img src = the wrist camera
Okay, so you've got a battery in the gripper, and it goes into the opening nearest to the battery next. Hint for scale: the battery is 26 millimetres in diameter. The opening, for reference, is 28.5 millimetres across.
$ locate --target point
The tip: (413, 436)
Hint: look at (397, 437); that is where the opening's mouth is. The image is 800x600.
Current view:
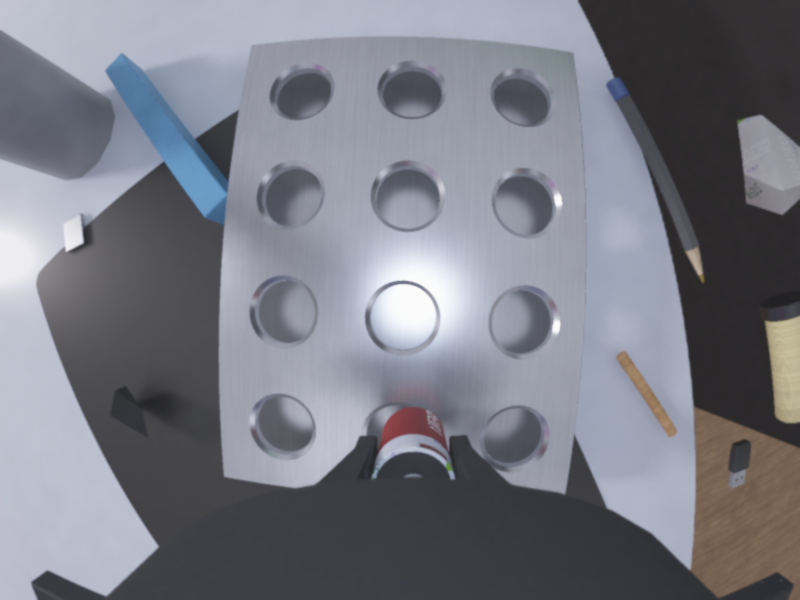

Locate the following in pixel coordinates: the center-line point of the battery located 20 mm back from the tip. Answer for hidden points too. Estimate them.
(413, 452)

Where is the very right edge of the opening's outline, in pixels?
(429, 439)

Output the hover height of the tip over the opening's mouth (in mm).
8.2

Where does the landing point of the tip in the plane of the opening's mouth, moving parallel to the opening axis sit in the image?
(413, 430)

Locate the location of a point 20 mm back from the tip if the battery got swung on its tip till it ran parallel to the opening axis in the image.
(412, 452)

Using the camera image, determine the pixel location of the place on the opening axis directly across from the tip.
(396, 443)

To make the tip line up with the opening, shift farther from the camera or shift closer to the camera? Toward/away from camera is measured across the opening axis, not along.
farther

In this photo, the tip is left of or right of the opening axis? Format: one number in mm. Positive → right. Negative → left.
6.7

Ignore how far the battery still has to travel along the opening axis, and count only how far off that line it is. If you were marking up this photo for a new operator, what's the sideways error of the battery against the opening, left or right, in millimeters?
Right, 6.7 mm

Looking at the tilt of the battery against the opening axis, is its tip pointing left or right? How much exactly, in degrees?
0 deg
